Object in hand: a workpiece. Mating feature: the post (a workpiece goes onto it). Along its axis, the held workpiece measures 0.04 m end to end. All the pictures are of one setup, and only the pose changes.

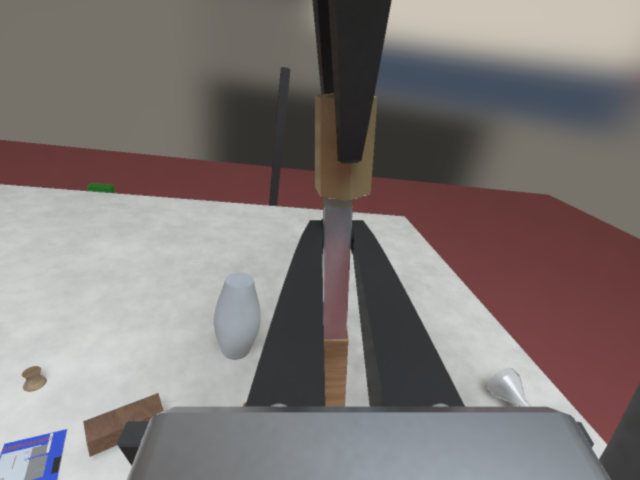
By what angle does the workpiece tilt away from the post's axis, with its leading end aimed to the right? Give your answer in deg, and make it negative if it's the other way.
0

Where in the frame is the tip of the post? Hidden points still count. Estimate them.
[337, 202]

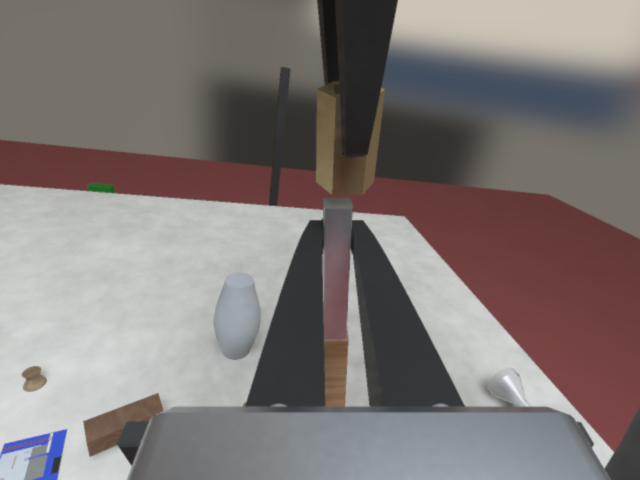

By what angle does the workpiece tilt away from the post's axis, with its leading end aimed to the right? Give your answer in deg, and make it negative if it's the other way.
-1

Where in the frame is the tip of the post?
[337, 202]

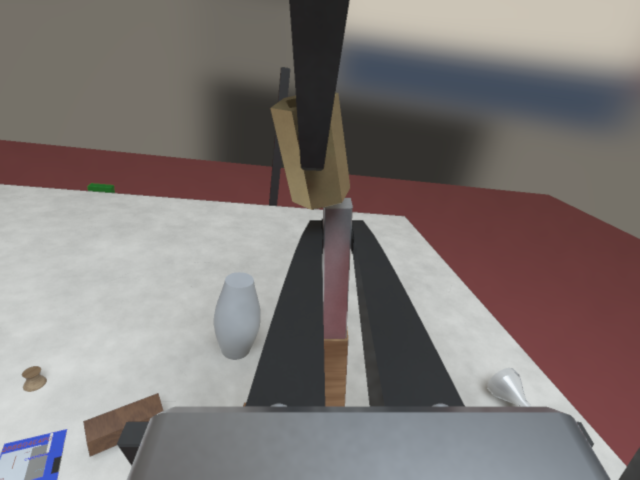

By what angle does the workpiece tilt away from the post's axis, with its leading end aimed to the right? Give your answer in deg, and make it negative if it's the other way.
9

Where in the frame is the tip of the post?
[337, 202]

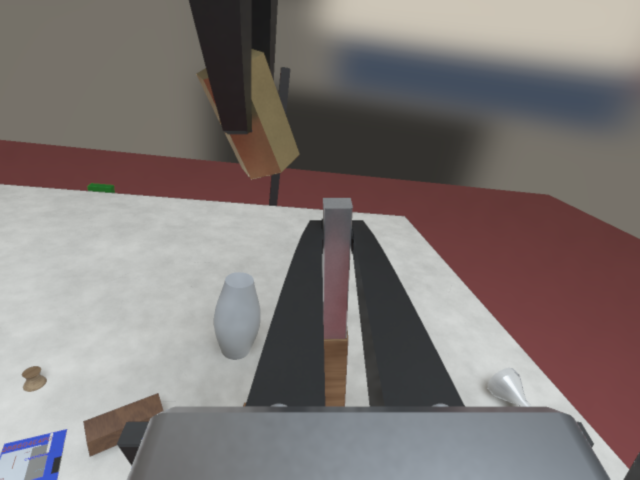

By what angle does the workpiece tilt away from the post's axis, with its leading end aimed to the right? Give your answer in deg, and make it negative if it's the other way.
17

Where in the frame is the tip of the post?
[337, 202]

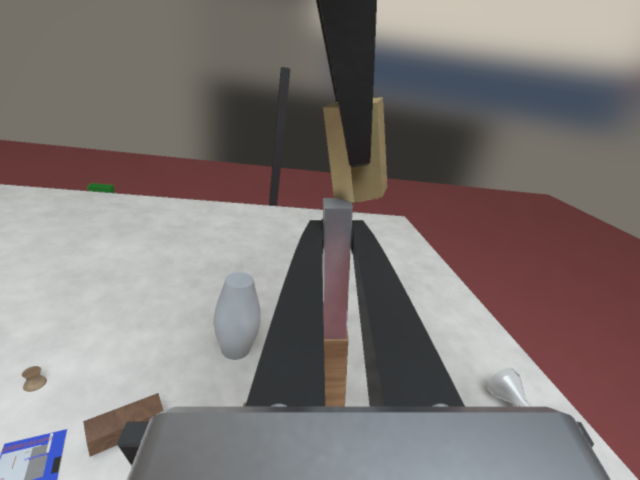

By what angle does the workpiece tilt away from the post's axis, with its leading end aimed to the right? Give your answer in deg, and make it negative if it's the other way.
8

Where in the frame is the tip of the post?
[337, 202]

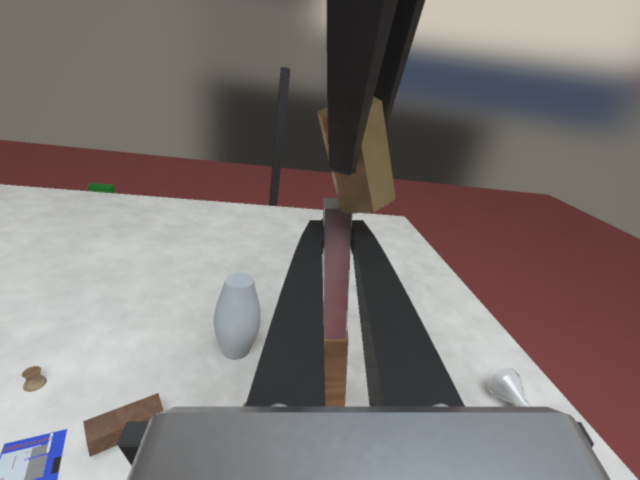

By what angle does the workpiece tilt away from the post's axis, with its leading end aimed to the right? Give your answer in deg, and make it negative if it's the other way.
13

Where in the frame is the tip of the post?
[337, 202]

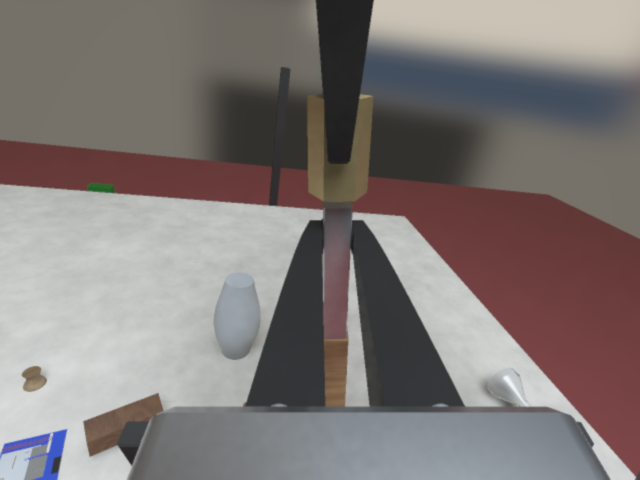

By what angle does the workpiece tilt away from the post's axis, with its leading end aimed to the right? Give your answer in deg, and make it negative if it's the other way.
0

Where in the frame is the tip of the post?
[337, 202]

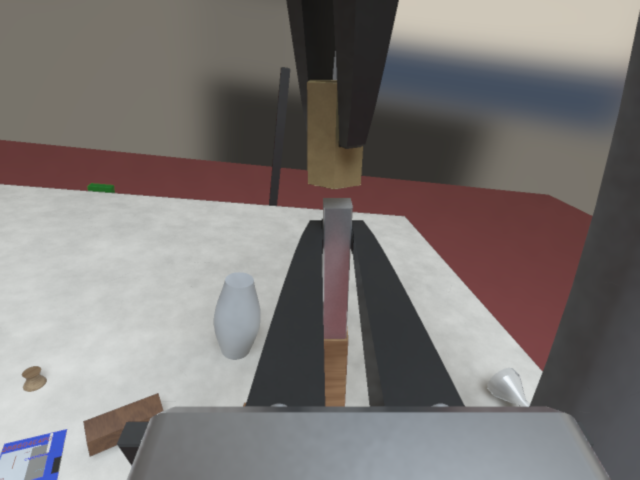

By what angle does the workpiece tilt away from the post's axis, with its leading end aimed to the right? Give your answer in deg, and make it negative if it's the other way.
0

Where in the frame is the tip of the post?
[337, 202]
